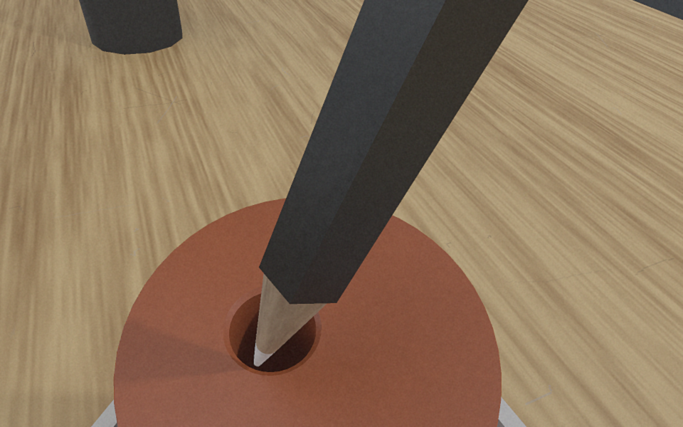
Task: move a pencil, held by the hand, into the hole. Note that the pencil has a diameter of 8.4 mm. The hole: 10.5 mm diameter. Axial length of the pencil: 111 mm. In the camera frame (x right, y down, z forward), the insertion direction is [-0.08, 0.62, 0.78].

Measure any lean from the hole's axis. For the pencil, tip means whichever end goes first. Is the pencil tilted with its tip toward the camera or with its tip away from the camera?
It's tilted 3° with its tip toward the camera.
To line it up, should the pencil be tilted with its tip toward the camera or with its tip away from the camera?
Tilt it 3° with its tip away from the camera.
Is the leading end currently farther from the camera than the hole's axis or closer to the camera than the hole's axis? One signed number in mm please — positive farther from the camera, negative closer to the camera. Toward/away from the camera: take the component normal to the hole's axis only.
-4
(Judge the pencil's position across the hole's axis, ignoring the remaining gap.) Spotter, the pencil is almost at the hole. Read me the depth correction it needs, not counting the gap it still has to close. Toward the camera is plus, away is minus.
-4 mm
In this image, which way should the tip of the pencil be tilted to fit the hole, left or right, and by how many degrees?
Right, 17 degrees
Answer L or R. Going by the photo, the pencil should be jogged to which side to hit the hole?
R
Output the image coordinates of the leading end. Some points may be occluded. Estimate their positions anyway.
[257, 362]
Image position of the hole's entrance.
[272, 327]
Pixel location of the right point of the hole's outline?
[315, 320]
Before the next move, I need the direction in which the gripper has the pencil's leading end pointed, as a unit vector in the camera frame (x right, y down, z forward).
[-0.35, 0.67, 0.66]
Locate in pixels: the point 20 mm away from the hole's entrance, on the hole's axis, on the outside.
[265, 228]
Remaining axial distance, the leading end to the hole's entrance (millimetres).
1 mm
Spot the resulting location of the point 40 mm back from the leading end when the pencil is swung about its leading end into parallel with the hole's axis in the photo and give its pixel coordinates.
[206, 41]
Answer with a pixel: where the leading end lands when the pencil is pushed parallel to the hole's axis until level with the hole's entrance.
[257, 365]
